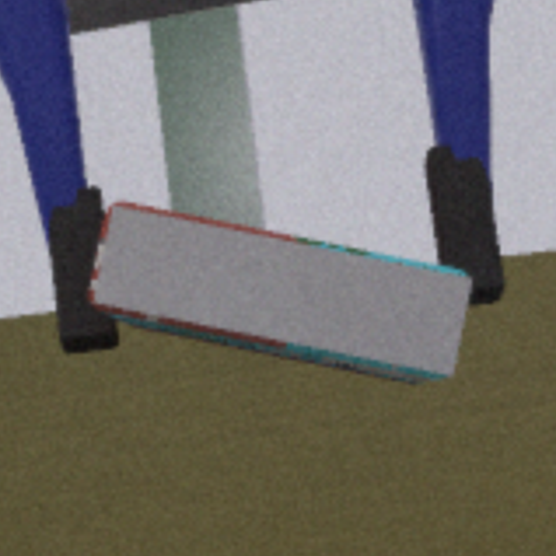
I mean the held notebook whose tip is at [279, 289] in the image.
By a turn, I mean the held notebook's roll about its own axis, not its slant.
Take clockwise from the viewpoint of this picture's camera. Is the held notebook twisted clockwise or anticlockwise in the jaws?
clockwise

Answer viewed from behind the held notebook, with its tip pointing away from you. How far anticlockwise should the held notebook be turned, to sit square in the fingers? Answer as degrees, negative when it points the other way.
-18.5
